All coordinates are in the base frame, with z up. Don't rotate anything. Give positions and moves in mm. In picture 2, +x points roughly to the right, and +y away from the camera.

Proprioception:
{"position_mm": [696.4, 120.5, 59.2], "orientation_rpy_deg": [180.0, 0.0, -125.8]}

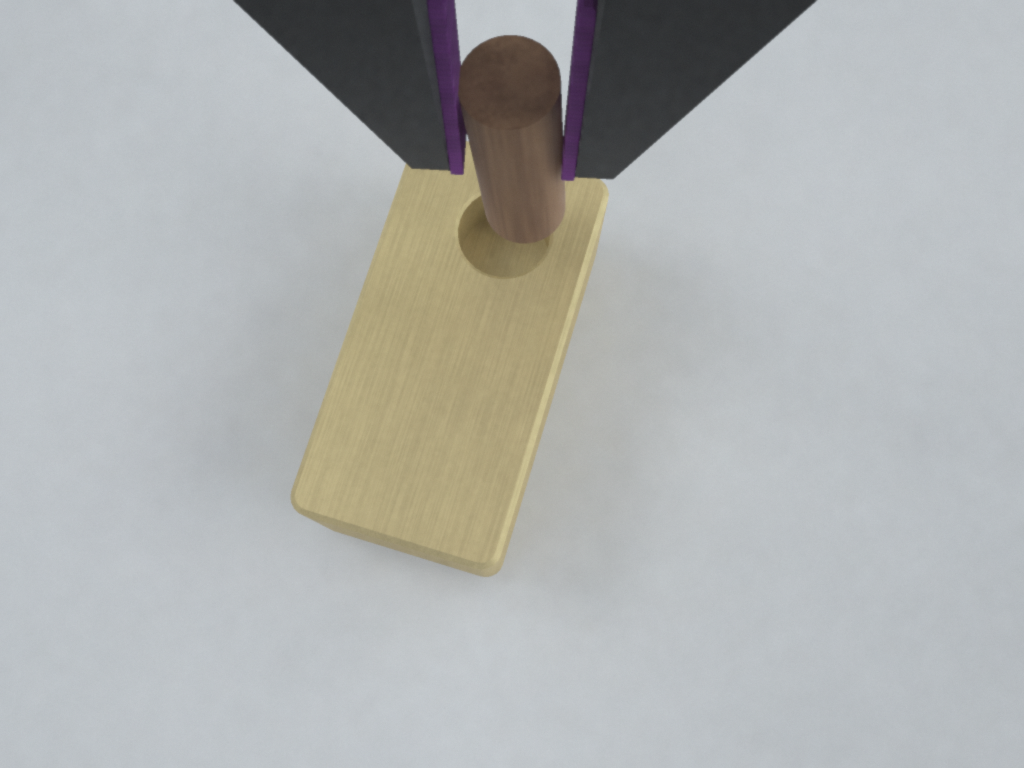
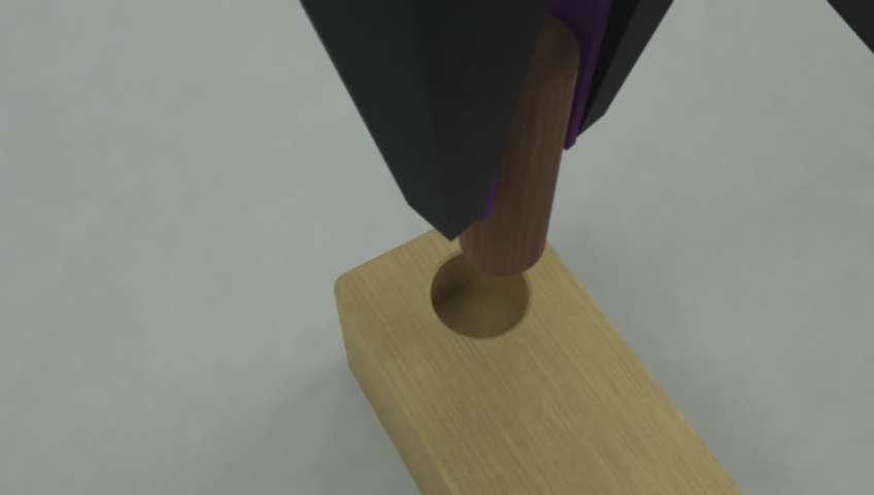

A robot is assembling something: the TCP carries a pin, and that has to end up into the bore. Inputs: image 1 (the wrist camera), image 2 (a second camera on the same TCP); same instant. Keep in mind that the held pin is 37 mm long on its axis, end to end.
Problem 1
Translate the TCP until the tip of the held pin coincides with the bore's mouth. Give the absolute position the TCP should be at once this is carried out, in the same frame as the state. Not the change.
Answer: [694.4, 118.0, 47.2]
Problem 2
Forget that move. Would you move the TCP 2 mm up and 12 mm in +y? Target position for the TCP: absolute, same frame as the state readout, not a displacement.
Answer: [696.4, 132.5, 61.2]
